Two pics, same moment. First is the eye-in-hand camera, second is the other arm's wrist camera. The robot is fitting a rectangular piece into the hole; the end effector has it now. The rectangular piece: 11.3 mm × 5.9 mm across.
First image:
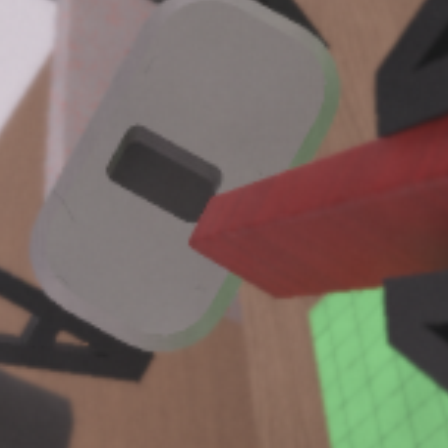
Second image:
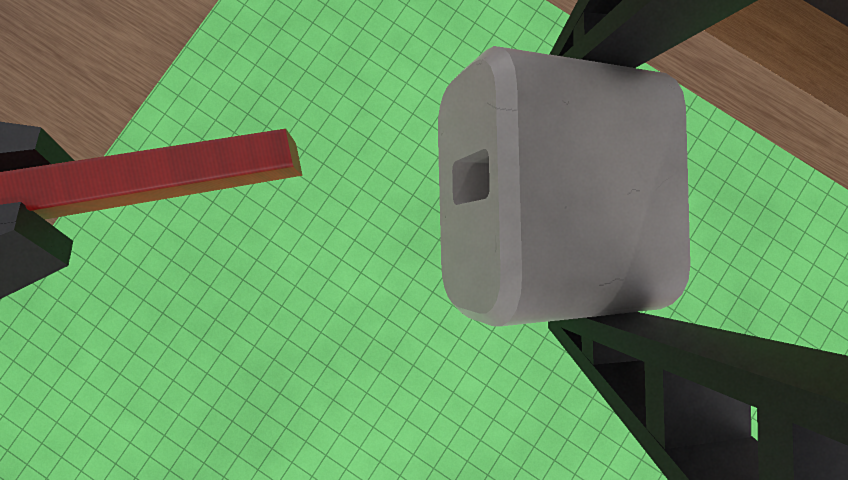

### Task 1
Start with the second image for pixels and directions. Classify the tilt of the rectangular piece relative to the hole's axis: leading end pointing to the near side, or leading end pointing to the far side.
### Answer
Near side
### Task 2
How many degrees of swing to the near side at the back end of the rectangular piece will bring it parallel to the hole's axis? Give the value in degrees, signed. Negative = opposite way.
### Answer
11
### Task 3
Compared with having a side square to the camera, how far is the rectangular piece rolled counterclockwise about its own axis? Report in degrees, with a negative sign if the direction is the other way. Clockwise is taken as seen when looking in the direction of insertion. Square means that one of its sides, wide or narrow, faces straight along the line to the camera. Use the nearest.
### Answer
12
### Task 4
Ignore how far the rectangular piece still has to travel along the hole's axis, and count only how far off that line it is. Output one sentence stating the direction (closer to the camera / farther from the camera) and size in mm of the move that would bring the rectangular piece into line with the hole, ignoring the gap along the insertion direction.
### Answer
Move it 11.9 mm closer to the camera.
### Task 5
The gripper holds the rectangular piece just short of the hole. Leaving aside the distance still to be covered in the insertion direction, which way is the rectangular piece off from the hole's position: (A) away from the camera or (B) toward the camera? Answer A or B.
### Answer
A
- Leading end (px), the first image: (247,247)
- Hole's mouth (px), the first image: (164,174)
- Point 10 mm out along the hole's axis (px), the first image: (167,165)
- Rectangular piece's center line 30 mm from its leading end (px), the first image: (393,215)
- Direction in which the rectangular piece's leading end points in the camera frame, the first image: [-0.23, 0.01, 0.97]
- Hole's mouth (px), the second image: (469,178)
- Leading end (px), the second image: (294,153)
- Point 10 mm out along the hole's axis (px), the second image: (410,176)
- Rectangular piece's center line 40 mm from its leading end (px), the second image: (25,197)
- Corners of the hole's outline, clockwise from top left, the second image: (451,162), (488,146), (489,197), (453,205)
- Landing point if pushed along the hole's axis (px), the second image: (441,160)
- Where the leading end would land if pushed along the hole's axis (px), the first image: (225,255)
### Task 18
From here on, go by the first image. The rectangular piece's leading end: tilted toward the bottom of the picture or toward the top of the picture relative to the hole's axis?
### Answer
Down
